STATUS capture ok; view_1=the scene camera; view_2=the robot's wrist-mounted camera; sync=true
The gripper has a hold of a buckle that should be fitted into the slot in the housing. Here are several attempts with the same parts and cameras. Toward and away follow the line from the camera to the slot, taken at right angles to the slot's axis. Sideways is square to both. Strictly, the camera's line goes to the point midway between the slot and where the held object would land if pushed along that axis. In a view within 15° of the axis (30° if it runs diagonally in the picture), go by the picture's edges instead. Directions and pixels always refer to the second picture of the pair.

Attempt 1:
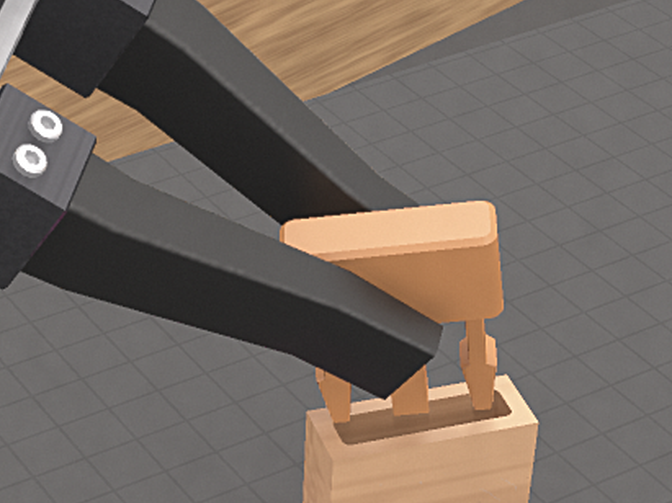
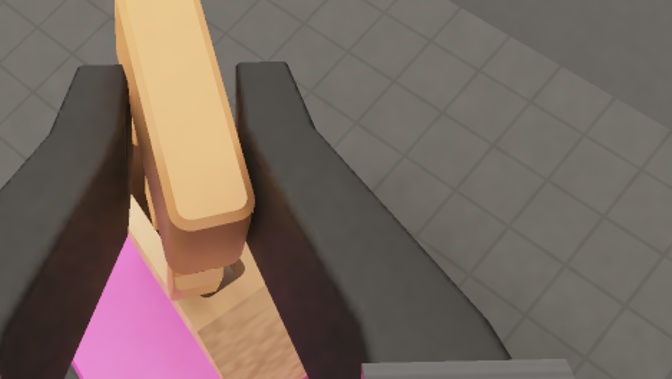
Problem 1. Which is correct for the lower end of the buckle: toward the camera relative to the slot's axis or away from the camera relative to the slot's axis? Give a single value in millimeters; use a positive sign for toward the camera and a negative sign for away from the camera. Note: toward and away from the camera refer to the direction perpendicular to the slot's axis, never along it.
2.4

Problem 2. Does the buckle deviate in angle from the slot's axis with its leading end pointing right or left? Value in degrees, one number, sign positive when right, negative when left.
-10

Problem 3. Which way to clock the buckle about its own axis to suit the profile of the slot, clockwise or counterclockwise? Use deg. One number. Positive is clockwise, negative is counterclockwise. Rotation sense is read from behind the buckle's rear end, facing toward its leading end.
-19

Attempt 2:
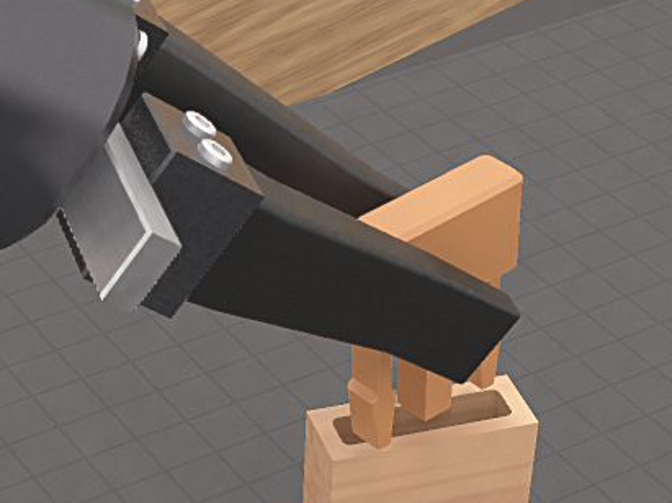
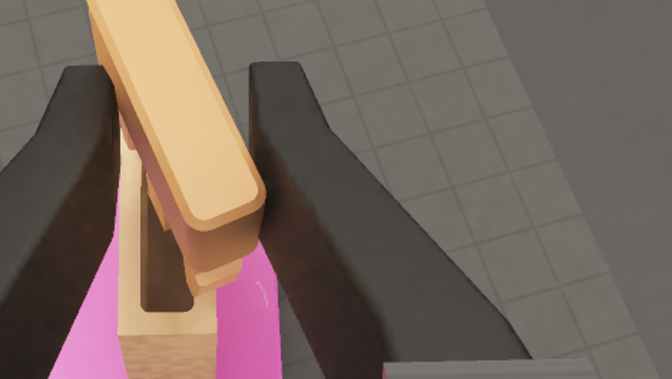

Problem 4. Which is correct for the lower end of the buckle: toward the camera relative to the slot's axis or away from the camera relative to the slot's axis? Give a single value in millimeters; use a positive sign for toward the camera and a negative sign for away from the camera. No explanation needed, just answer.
0.8

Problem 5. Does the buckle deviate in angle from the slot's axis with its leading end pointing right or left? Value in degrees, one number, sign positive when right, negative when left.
0

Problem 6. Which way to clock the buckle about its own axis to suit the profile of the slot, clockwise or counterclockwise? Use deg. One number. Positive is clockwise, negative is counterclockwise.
22

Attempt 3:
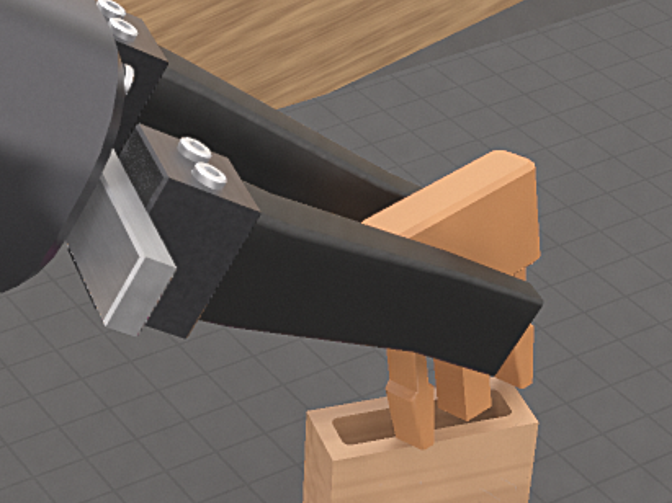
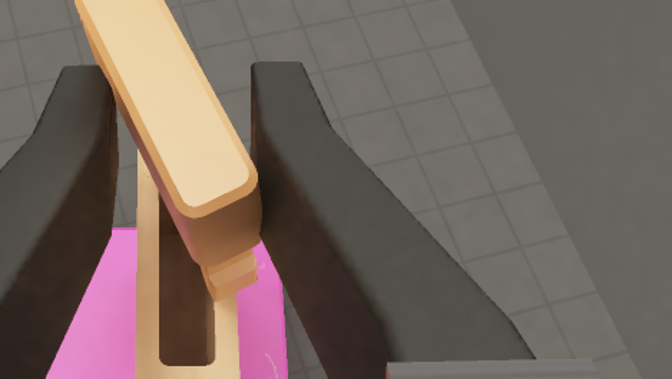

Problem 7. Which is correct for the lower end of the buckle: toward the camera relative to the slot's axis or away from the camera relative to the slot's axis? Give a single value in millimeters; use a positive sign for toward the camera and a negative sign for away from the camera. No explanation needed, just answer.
-7.7

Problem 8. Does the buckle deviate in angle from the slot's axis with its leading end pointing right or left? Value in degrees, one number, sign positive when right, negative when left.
7

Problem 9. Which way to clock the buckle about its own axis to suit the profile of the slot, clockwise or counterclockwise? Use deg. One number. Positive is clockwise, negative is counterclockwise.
24

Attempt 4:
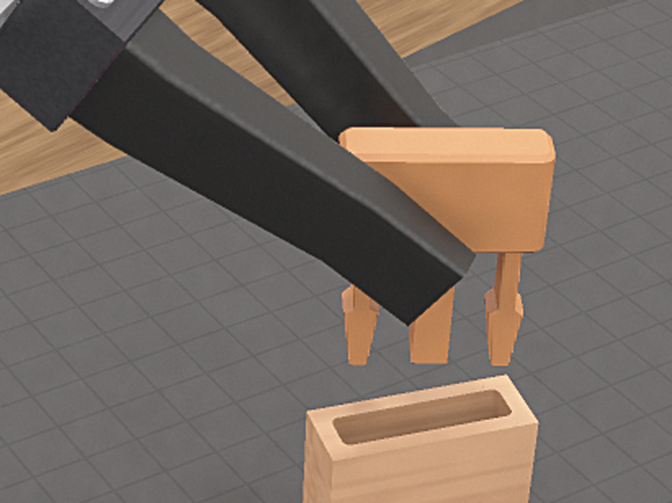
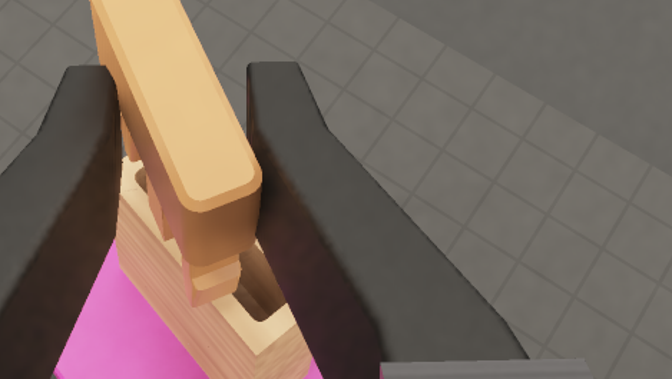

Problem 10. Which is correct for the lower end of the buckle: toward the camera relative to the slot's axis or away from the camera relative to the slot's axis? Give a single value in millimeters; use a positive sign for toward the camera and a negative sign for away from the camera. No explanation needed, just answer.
1.3

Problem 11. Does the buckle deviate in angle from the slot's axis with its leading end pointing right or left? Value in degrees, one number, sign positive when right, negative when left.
0

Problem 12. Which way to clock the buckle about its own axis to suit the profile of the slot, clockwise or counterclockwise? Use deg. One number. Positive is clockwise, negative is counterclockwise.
-17
